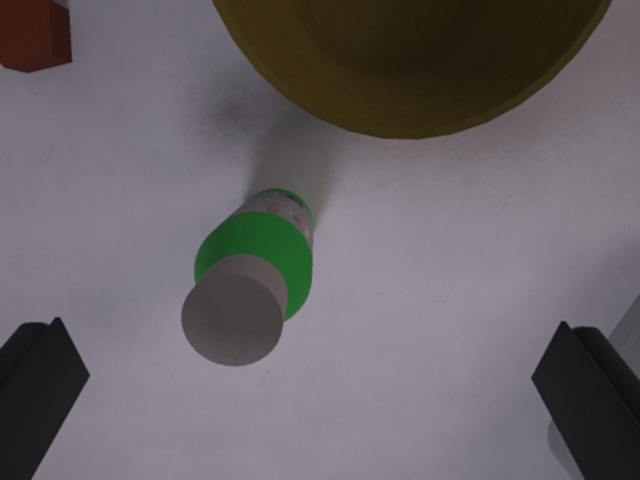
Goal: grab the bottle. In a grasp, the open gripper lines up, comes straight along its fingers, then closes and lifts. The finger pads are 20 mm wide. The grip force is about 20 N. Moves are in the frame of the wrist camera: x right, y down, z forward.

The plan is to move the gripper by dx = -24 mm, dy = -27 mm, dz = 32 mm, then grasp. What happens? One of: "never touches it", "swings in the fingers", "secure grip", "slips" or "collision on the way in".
secure grip

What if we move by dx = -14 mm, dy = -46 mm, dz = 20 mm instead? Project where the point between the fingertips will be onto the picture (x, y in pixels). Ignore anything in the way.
[264, 166]

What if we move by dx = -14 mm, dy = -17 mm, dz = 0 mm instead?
[250, 277]

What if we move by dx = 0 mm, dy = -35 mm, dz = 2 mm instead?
[313, 197]
